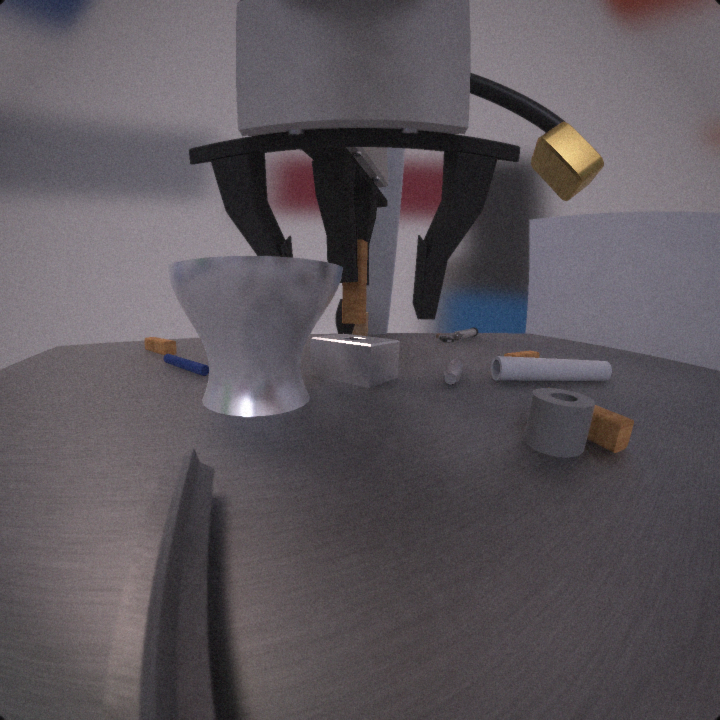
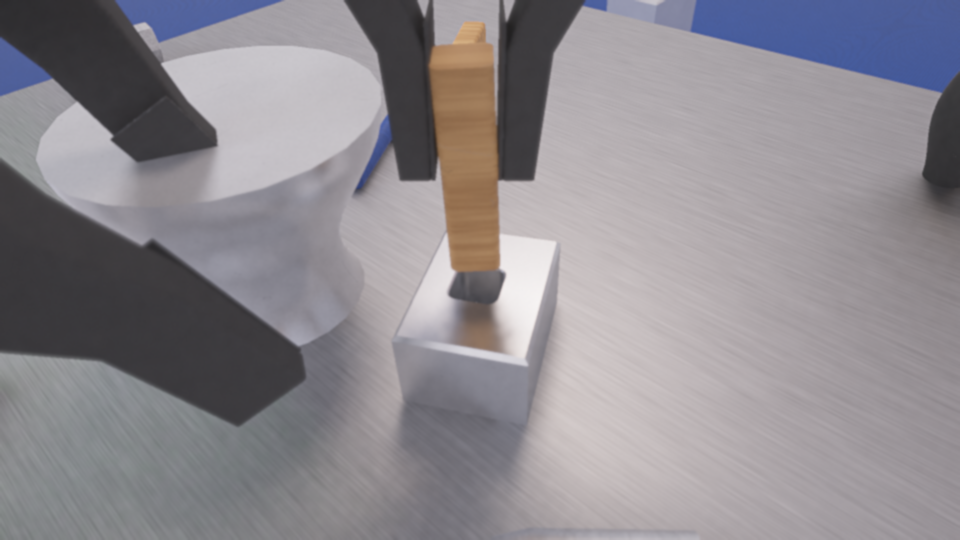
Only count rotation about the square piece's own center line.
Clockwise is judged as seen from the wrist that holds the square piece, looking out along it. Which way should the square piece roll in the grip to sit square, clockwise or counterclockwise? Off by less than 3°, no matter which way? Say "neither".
neither

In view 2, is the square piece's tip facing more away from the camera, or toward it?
Away
